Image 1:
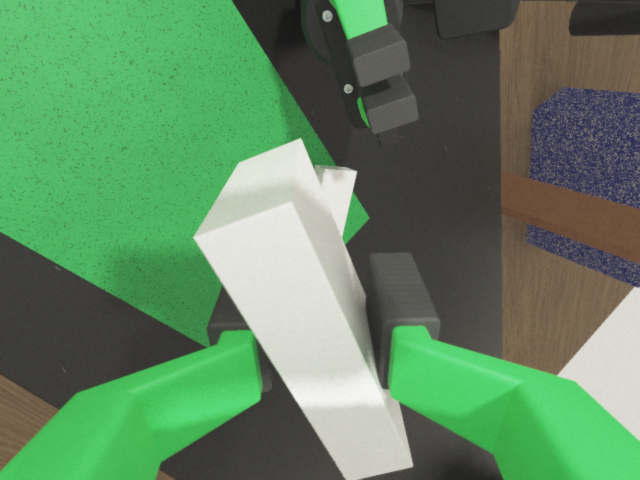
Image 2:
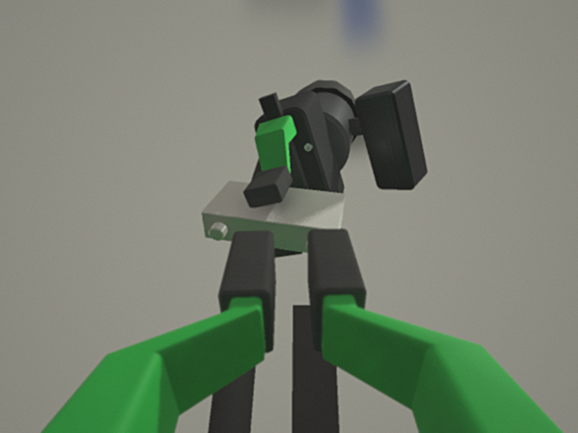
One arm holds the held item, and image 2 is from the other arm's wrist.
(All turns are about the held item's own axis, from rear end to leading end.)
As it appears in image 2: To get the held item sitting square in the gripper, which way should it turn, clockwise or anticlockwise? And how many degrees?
19.9° anticlockwise
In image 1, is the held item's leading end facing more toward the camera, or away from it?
away
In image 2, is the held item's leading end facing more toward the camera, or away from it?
toward
